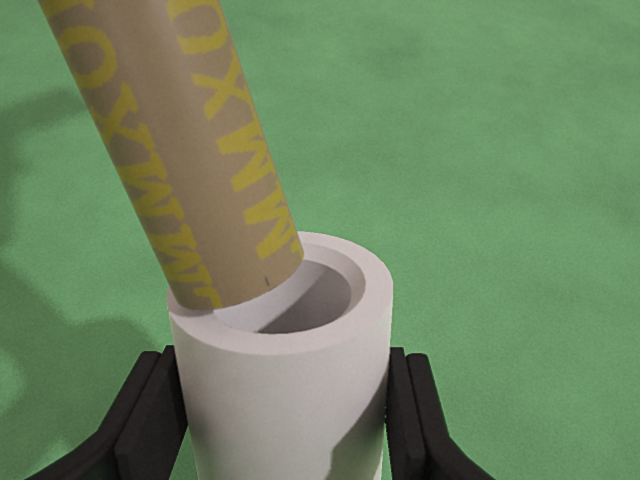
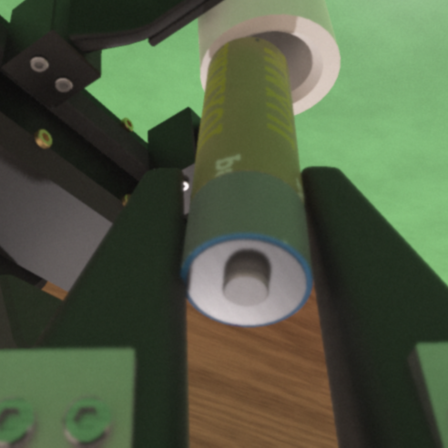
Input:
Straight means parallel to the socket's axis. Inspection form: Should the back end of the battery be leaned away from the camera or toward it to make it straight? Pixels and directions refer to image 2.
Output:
The back end should be leaned 16° away from the camera.
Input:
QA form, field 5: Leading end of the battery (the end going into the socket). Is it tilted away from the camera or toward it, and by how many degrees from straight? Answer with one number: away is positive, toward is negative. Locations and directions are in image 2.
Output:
16°
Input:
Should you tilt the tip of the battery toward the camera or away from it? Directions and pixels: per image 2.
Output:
toward
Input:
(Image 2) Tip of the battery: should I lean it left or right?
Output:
Left.
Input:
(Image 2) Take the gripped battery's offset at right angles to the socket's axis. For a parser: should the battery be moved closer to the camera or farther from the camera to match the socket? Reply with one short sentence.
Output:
It should be moved farther from the camera.
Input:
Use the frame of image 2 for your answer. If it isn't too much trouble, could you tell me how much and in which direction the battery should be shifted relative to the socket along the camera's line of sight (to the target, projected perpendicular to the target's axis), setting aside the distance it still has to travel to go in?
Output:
3.3 mm away from the camera
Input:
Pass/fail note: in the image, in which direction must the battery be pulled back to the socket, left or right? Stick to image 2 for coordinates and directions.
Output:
Right
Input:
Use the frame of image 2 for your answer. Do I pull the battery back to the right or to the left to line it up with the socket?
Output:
right
